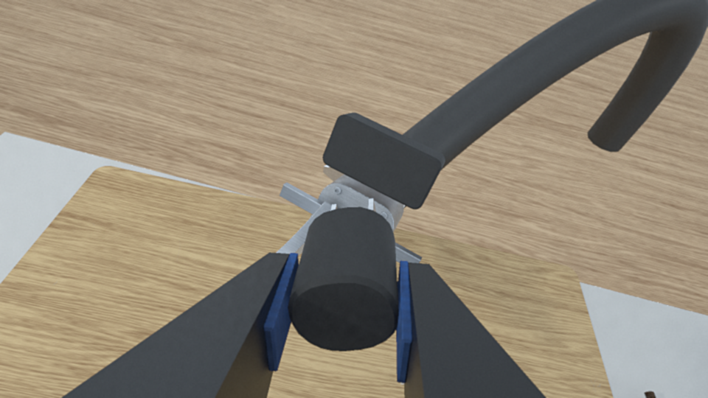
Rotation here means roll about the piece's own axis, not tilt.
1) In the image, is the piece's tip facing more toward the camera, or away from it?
Away

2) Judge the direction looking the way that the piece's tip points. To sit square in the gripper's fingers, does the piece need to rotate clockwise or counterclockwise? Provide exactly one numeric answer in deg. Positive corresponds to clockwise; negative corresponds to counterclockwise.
13

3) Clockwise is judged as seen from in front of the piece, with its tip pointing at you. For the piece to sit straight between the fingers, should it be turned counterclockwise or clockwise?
Counterclockwise

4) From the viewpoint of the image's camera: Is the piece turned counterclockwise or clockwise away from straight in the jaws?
Counterclockwise
